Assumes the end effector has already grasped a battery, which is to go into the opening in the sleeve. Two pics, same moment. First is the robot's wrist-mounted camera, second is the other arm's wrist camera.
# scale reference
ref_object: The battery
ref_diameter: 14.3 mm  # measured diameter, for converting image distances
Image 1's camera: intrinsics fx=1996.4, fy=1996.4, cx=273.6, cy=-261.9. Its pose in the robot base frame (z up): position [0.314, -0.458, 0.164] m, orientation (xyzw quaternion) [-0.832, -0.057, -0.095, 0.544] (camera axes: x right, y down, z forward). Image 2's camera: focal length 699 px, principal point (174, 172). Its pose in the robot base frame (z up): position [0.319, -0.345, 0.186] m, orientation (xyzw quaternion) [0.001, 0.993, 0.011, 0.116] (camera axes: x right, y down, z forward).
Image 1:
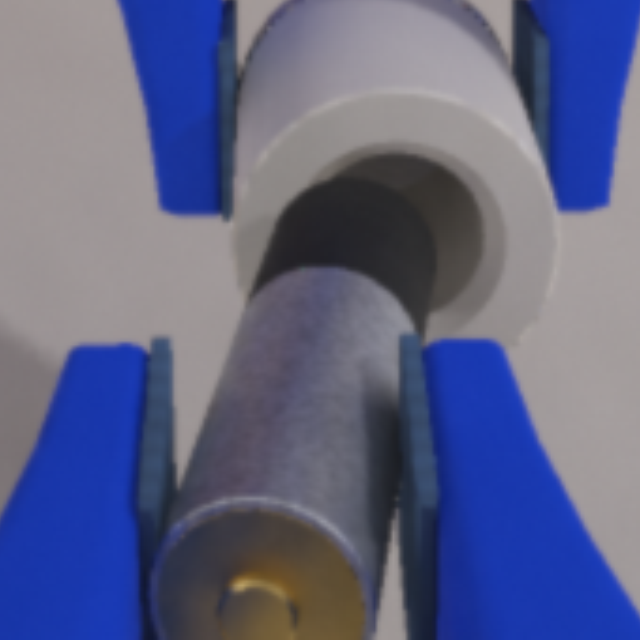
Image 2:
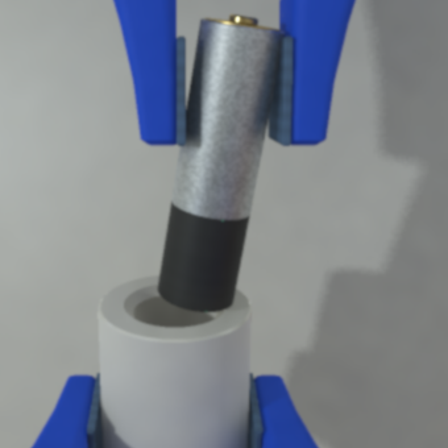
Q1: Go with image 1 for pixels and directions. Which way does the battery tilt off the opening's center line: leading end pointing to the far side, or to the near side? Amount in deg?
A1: far side, 1 deg
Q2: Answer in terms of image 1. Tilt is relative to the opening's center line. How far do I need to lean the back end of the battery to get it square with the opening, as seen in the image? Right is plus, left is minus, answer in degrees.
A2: 9°
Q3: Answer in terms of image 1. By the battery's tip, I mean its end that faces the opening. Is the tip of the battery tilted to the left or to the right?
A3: The tip is tilted to the right.
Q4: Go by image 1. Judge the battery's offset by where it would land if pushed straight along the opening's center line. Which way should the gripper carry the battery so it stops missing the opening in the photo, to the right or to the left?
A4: It should carry it to the right.
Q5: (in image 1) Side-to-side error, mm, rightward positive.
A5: -3.7 mm
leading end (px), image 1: (353, 254)
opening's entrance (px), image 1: (396, 246)
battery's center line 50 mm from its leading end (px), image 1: (260, 607)
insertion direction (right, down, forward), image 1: [0.00, -0.18, 0.98]
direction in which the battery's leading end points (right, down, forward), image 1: [0.15, -0.18, 0.97]
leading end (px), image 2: (195, 295)
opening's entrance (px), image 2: (174, 303)
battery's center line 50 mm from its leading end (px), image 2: (242, 23)
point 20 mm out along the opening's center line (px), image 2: (174, 200)
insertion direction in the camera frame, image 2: [0.00, 0.97, 0.25]
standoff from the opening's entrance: 1.6 mm
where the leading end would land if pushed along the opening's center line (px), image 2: (195, 303)
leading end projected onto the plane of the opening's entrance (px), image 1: (352, 246)
